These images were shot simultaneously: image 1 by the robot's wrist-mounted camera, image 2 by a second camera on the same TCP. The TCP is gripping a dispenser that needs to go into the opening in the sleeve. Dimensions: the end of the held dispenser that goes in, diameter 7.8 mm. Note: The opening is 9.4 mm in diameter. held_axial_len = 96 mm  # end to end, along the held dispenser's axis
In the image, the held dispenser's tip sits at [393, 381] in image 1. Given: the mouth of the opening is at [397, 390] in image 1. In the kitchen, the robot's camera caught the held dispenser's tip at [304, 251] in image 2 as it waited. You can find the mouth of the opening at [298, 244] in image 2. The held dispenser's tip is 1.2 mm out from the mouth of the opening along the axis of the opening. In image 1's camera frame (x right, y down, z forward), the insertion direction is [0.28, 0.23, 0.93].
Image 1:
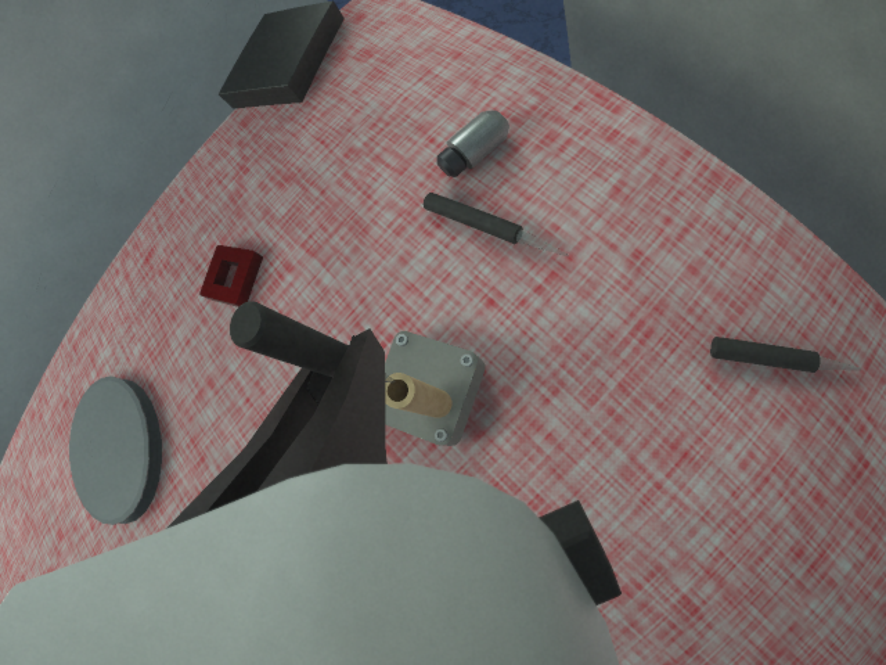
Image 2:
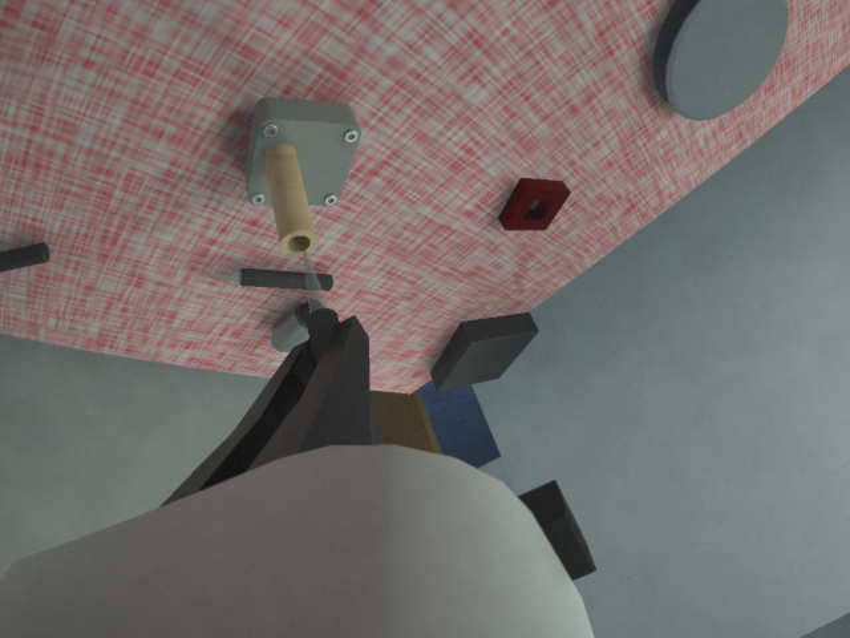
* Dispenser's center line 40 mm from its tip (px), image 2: [326, 336]
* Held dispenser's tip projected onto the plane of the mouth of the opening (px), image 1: [394, 381]
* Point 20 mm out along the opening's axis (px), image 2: [308, 283]
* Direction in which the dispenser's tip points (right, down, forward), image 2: [-0.33, -0.82, 0.48]
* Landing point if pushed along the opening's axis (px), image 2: [304, 249]
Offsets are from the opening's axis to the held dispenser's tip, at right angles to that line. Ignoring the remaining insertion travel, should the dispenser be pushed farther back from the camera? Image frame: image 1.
No.
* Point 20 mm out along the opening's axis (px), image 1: [378, 384]
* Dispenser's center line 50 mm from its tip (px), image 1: [335, 359]
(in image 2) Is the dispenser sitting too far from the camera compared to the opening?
Yes
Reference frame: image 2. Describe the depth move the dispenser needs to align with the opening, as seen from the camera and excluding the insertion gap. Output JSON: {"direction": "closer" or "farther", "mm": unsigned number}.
{"direction": "closer", "mm": 3.8}
